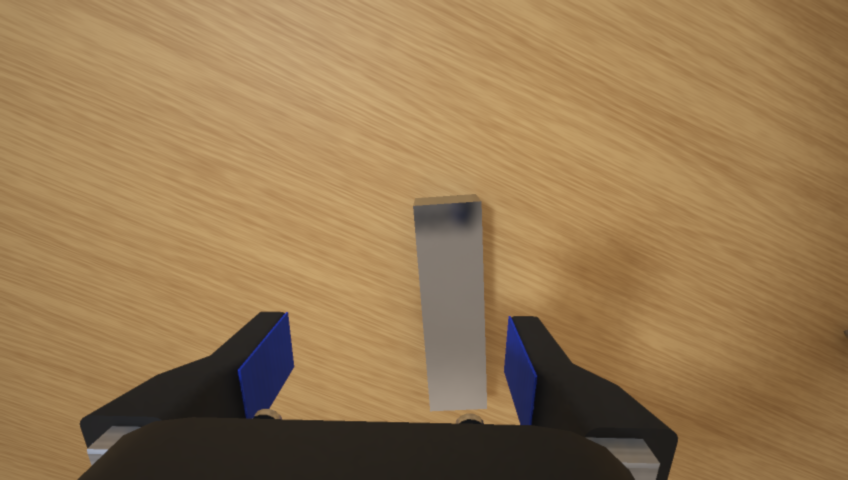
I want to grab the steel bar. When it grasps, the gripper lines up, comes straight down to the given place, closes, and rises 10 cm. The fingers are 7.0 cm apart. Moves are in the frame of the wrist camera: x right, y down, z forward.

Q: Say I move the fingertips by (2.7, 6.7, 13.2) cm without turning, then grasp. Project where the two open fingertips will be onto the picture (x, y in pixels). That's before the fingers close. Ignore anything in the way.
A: (400, 380) and (500, 382)

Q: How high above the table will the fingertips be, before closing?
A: 1.0 cm

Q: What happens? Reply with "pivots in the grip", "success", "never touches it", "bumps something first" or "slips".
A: pivots in the grip
